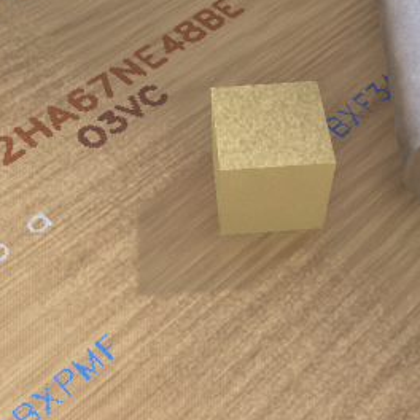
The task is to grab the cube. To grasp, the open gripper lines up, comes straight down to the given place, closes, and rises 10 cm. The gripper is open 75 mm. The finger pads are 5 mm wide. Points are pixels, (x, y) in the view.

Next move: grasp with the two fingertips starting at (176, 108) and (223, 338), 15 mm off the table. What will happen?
The fingers miss it, and close on air.
